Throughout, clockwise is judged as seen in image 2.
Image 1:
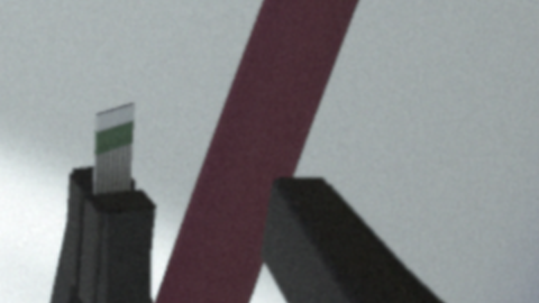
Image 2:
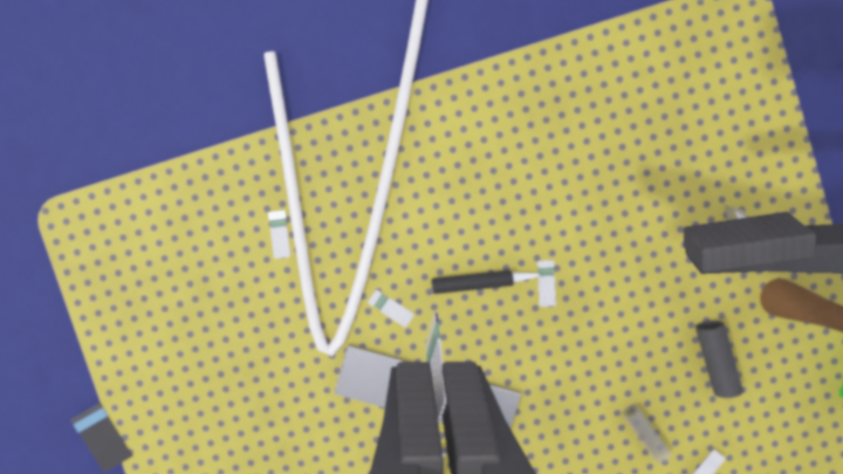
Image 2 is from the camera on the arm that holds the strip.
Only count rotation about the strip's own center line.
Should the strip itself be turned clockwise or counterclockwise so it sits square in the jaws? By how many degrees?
13° counterclockwise

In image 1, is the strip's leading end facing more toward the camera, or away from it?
toward

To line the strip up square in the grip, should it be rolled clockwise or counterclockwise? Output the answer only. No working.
counterclockwise
